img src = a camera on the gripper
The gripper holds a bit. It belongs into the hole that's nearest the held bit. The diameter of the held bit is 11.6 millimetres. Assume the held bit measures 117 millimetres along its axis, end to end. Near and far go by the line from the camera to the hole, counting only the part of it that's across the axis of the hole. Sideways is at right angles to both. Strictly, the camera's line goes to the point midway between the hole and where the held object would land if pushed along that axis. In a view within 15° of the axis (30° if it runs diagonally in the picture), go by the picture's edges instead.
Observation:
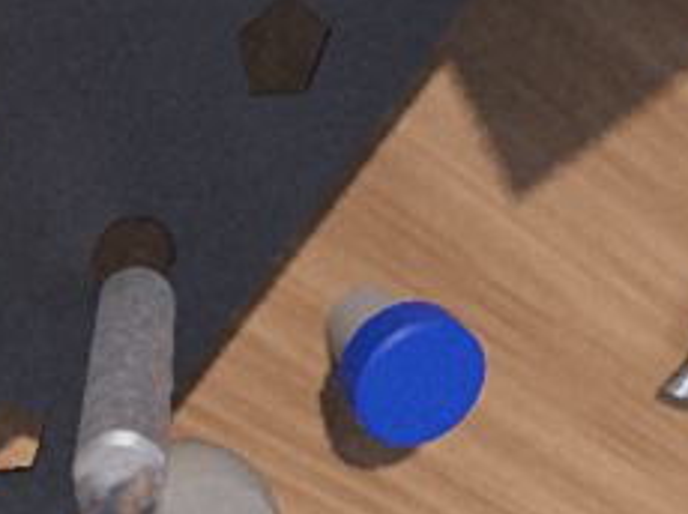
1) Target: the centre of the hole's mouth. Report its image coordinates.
(134, 259)
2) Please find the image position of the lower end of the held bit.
(137, 300)
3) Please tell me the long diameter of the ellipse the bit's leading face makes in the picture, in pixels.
60 px
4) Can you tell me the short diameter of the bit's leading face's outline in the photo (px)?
56 px
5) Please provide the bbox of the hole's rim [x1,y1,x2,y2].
[95, 220, 172, 297]
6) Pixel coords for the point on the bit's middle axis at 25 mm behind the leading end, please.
(130, 373)
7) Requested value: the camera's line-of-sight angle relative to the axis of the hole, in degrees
24°
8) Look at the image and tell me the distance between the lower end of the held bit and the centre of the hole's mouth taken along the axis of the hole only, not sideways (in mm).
1.4 mm
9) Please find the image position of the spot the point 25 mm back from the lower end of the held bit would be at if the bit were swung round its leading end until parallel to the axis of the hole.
(177, 368)
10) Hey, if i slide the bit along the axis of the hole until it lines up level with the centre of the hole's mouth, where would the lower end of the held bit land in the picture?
(135, 297)
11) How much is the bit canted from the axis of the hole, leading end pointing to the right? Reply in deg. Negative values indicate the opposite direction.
14
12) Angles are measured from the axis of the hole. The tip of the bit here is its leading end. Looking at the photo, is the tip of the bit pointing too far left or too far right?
It's pointing too far right.
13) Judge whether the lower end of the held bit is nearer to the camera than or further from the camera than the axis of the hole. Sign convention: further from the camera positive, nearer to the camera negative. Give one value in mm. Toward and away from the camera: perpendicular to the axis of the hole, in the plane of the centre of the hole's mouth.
5.2
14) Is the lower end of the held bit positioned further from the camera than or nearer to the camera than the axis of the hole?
further
